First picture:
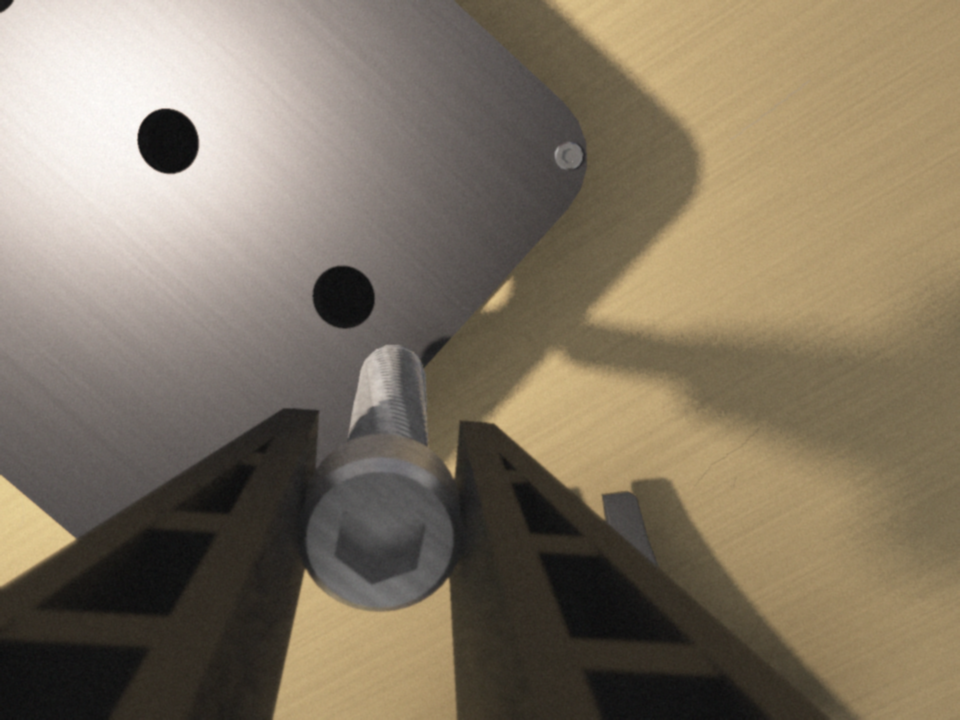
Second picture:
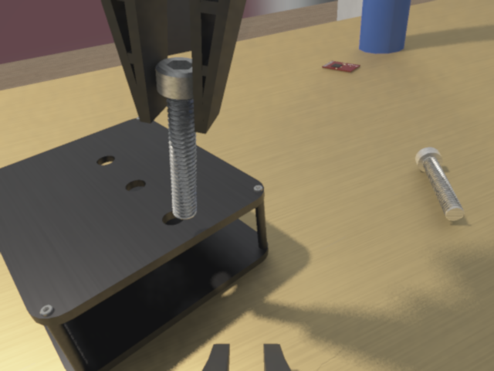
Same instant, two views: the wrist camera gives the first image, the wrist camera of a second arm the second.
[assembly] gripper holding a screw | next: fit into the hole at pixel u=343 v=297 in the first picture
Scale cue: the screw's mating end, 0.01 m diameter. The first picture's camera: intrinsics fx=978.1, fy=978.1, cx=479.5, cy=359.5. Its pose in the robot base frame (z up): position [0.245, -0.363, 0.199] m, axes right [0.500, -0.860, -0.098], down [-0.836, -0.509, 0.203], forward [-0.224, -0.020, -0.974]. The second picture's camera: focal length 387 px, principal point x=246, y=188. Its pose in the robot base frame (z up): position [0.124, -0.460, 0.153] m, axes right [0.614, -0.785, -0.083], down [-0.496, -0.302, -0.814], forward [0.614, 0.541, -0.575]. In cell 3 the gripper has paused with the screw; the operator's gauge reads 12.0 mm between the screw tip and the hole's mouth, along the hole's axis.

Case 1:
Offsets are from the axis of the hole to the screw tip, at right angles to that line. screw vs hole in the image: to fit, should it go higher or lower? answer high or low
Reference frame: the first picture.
high
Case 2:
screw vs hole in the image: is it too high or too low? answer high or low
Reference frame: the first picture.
low
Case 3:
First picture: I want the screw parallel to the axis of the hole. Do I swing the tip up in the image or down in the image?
down
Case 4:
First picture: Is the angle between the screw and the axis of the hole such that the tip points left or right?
left
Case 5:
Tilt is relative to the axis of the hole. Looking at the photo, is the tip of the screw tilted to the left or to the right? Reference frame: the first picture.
To the left.
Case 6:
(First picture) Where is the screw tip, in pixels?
x=393, y=375
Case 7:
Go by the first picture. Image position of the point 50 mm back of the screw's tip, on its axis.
x=383, y=492
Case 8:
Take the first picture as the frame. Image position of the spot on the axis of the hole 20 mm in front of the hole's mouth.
x=311, y=316
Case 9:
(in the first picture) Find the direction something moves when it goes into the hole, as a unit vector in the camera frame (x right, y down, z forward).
[0.10, -0.20, 0.97]
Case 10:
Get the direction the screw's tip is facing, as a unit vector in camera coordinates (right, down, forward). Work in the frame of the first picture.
[-0.07, -0.23, 0.97]
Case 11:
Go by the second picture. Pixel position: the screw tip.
x=184, y=211
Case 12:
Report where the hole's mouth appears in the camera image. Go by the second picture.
x=173, y=217
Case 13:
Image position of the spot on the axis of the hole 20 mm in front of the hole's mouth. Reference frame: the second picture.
x=164, y=181
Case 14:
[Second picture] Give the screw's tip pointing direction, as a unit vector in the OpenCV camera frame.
[-0.08, 0.78, 0.62]
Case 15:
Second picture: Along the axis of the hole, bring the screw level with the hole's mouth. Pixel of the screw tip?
x=189, y=233
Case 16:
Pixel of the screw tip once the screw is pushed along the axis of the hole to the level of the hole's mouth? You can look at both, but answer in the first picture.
x=406, y=359
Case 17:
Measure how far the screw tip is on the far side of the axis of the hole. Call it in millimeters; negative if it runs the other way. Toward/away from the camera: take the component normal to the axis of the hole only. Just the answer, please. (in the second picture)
-13.6
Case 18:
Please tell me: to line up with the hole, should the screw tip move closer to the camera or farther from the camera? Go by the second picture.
farther
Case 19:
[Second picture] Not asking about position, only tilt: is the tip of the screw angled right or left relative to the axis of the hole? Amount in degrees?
left, 8 degrees
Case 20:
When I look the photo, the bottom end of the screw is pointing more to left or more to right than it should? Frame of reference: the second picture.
left
